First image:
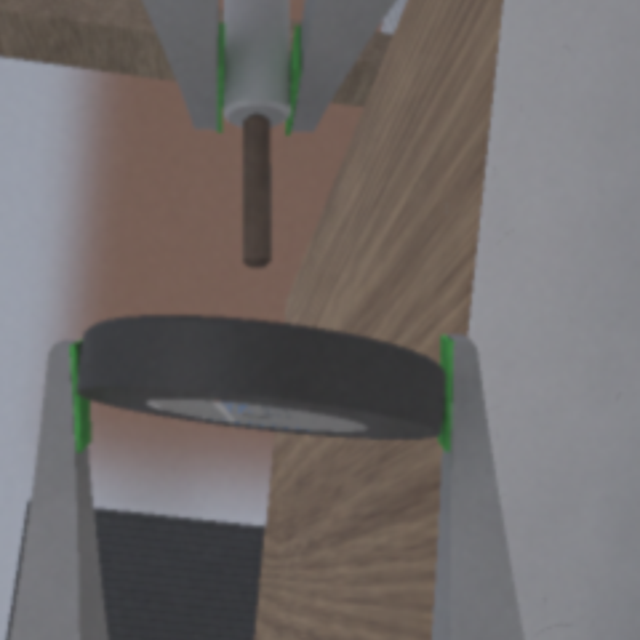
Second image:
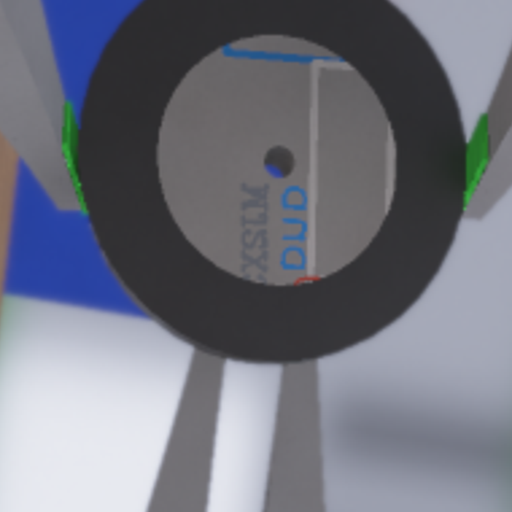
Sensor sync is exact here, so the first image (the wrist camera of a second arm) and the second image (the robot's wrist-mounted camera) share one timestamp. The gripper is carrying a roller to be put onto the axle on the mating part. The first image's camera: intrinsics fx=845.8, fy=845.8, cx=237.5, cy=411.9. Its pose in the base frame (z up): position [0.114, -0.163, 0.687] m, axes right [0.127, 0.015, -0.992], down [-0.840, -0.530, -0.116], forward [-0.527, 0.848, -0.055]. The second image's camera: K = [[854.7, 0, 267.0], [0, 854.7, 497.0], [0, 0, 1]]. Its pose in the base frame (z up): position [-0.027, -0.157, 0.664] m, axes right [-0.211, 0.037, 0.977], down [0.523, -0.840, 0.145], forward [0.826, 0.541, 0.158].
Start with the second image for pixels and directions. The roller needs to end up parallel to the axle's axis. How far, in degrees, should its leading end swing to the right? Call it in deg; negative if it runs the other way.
6.5
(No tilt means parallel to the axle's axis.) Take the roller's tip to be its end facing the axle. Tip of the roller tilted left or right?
Left
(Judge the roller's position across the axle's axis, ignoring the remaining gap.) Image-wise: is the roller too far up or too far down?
Too far up
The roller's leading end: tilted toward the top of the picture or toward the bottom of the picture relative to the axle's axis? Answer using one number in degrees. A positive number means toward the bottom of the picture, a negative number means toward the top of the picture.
-2.3
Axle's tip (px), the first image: (257, 266)
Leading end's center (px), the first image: (263, 355)
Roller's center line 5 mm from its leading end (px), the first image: (260, 387)
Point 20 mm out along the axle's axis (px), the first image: (257, 406)
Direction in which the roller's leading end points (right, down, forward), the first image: [0.12, -0.99, 0.09]
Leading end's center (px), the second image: (269, 180)
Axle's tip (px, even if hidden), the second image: (268, 268)
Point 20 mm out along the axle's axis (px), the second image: (273, 237)
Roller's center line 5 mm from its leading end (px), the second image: (274, 171)
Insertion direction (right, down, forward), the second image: [-0.04, -0.05, 1.00]
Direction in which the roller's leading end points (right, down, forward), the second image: [-0.15, -0.09, 0.98]
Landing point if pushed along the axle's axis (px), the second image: (266, 203)
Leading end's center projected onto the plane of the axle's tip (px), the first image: (263, 281)
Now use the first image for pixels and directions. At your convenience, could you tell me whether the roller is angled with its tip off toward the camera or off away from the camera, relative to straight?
Away
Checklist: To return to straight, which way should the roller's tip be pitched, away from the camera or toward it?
The tip should be pitched 1.9° toward the camera.
